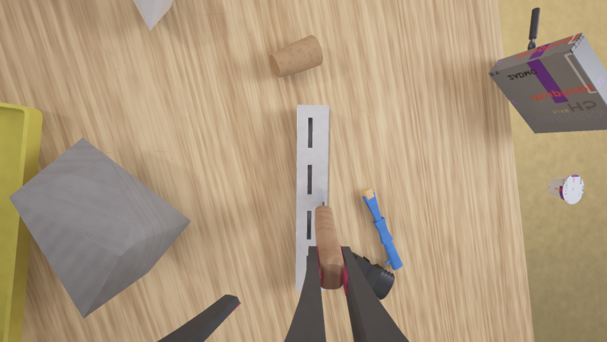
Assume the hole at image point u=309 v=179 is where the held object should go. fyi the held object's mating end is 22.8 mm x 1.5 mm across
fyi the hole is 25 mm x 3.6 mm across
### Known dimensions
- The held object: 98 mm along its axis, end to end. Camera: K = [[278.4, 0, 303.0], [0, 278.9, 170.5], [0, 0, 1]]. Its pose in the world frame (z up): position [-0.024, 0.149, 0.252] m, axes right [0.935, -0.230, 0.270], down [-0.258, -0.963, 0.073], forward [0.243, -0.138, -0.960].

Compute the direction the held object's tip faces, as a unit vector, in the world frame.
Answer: [0.31, 0.17, -0.94]
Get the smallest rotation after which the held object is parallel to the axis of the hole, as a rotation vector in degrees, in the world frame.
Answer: [-13, 4, -4]
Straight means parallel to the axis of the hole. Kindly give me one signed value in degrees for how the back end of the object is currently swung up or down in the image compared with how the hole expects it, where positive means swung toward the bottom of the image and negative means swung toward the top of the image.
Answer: +14°
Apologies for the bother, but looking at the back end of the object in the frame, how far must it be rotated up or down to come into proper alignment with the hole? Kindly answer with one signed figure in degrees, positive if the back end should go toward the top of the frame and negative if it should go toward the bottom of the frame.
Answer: +14°
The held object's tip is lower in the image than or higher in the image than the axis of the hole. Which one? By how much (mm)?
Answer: 14.9 mm lower
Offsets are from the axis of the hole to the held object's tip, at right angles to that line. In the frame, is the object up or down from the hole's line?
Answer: It's down from the line in the frame.
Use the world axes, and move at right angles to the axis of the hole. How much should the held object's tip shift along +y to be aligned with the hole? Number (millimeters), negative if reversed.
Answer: 16.5
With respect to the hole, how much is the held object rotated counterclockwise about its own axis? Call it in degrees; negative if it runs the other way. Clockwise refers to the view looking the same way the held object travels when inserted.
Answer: 0
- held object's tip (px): (320, 197)
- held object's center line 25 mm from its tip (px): (322, 211)
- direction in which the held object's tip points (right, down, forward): [0.00, -0.32, 0.95]
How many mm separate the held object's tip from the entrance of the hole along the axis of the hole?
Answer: Can't tell exactly when looking along the axis: roughly 0 to 19 mm. A look from the side would settle it.
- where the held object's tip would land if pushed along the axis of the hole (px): (320, 197)
